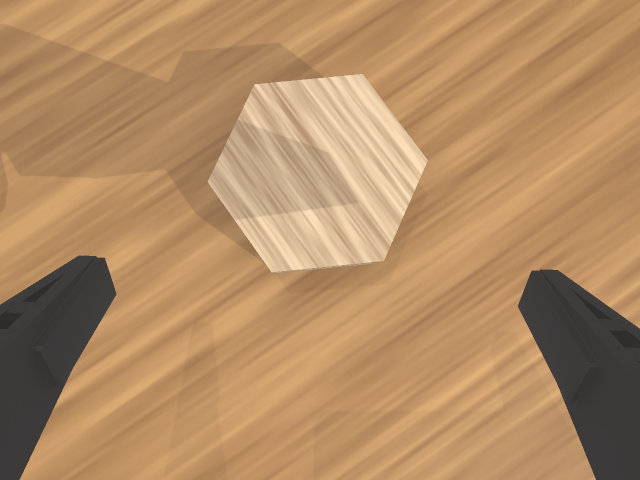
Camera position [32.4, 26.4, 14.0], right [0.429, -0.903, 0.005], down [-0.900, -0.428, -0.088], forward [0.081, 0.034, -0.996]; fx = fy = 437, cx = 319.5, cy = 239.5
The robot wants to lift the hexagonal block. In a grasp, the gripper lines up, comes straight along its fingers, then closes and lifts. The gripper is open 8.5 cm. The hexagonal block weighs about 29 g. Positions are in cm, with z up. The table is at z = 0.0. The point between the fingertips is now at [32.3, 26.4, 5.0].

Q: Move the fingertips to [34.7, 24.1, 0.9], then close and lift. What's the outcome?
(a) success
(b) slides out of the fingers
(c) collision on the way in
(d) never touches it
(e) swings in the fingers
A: c

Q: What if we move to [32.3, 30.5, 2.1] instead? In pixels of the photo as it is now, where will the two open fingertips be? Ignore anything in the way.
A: [28, 211] and [337, 221]

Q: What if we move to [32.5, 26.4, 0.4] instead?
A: [183, 272] and [456, 280]

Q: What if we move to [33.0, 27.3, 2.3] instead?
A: [137, 239] and [454, 248]

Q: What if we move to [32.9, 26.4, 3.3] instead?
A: [154, 254] and [501, 264]

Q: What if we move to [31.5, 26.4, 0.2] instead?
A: [171, 300] and [442, 308]

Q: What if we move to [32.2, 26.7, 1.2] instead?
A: [160, 276] and [451, 285]

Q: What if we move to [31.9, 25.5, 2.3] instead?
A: [182, 304] and [501, 314]
